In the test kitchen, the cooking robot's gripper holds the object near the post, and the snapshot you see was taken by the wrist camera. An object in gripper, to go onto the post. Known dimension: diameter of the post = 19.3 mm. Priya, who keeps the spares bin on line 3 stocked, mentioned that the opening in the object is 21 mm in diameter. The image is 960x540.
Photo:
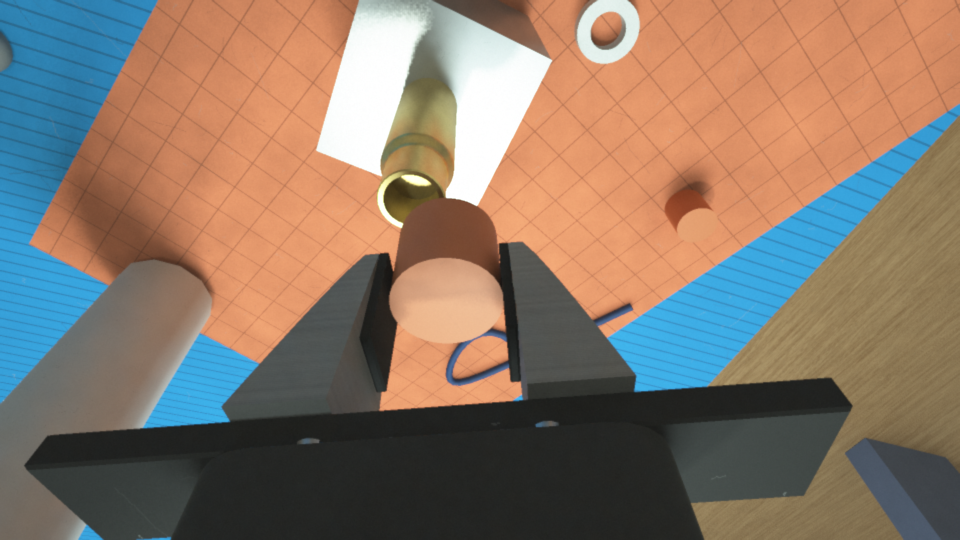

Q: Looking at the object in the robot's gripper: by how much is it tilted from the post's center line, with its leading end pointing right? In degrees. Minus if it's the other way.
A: -1
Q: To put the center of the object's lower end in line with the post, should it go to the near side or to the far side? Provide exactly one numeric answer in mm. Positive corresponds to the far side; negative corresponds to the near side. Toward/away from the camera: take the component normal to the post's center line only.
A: -2
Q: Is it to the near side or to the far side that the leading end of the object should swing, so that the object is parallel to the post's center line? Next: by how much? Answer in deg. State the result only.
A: Far side, 1 degree
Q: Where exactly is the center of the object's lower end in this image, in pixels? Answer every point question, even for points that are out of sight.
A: (448, 239)
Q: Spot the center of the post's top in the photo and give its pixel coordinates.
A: (411, 201)
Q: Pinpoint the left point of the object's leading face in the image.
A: (400, 233)
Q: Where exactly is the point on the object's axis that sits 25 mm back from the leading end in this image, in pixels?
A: (446, 302)
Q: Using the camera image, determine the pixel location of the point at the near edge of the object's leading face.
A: (454, 197)
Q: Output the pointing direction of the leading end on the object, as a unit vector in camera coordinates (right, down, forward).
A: [-0.03, -0.61, 0.79]
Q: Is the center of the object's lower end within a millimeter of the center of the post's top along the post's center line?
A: No
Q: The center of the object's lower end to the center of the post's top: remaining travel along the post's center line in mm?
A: 13 mm
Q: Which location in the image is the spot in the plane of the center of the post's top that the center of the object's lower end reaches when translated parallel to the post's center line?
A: (449, 213)
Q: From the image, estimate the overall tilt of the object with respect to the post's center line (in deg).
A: 2 degrees
